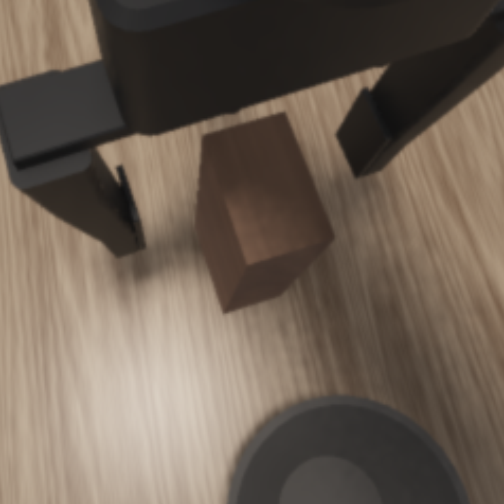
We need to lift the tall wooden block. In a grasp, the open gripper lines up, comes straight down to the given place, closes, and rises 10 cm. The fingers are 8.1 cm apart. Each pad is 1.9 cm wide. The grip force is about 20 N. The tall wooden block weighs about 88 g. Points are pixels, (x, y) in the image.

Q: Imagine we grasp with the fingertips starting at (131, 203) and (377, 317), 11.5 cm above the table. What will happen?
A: It slips out as the fingers close.
